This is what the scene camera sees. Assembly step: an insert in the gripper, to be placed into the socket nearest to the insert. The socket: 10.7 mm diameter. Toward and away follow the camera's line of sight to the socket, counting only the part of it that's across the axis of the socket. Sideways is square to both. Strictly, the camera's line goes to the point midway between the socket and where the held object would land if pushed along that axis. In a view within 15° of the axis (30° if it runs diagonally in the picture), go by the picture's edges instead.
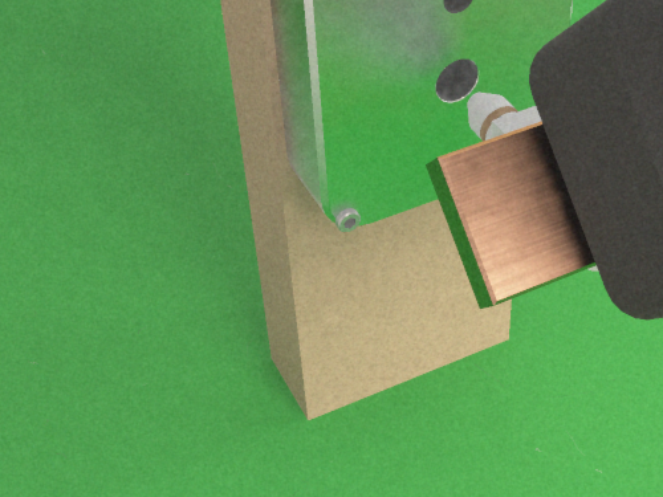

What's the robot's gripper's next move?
It's lined up and straight, so push it straight in.
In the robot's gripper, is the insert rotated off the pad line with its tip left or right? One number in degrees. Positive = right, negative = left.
0.2
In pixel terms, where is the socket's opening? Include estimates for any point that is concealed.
[457, 80]
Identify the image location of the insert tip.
[476, 101]
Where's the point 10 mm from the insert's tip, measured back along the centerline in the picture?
[500, 126]
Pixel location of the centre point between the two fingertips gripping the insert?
[560, 202]
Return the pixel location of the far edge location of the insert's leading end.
[481, 106]
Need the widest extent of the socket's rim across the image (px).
49 px
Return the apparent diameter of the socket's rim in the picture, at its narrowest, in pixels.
34 px
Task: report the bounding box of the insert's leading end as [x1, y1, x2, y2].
[467, 92, 485, 109]
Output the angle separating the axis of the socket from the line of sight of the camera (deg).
45.0°
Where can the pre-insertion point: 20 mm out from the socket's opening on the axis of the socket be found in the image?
[504, 129]
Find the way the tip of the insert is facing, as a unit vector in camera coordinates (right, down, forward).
[-0.43, -0.63, 0.65]
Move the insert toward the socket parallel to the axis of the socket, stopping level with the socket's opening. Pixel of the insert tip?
[456, 80]
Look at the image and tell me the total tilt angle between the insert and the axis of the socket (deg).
0.4°
